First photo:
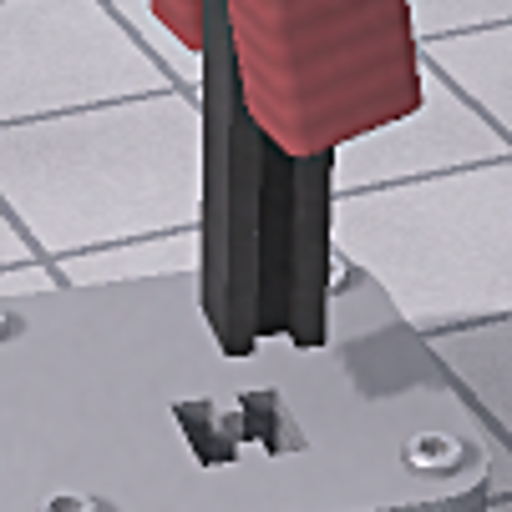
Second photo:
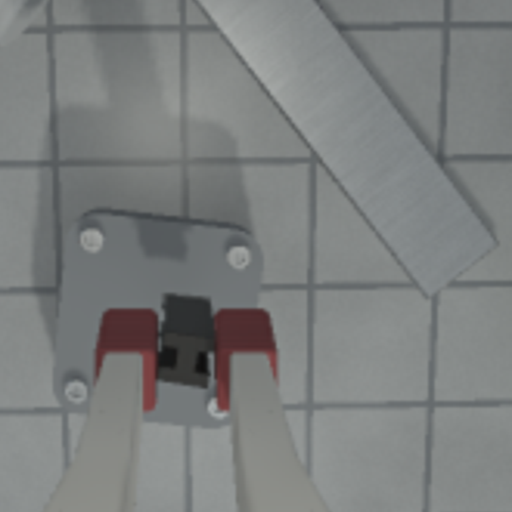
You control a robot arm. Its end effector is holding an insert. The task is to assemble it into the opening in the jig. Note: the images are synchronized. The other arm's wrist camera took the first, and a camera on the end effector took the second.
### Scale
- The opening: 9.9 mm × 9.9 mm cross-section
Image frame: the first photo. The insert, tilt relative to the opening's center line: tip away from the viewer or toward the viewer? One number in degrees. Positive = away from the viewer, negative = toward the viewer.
-1
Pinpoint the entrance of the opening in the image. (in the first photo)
(240,426)
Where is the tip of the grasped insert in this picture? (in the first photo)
(262,327)
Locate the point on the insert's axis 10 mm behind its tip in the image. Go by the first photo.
(265,221)
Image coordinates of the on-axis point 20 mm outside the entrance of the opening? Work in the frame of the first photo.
(246,223)
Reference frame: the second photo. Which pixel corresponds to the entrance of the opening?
(184,317)
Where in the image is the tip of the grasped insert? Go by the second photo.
(185,318)
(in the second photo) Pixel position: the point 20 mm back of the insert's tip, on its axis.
(185,339)
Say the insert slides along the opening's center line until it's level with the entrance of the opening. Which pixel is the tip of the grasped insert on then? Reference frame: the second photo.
(184,309)
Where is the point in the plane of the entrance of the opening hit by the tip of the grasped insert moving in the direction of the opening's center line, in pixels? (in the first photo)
(259,422)
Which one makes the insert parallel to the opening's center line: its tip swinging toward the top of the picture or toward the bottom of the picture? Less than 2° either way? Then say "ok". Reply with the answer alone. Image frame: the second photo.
ok
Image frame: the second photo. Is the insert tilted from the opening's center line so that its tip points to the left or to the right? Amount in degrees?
1° right
